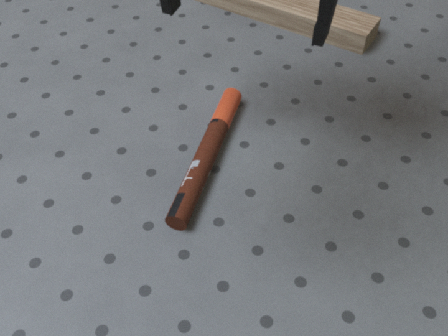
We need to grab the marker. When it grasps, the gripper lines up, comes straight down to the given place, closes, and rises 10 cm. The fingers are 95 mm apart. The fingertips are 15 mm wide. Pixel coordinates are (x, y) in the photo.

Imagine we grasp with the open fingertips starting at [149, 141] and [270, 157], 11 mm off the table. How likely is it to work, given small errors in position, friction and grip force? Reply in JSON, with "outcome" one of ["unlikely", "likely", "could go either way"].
{"outcome": "could go either way"}
